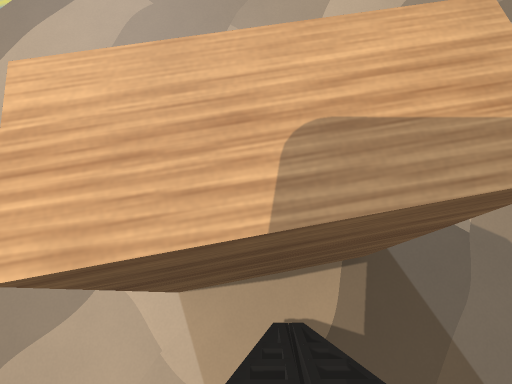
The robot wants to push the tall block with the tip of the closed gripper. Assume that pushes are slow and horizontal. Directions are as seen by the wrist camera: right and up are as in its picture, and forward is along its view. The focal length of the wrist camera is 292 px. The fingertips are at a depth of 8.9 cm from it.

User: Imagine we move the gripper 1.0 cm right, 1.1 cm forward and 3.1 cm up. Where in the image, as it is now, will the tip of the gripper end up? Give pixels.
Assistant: [315, 226]

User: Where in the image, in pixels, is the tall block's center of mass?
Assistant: [270, 205]

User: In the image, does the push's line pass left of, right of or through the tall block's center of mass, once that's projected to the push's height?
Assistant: Right of it

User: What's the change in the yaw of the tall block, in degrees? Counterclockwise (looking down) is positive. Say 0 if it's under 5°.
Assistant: 26
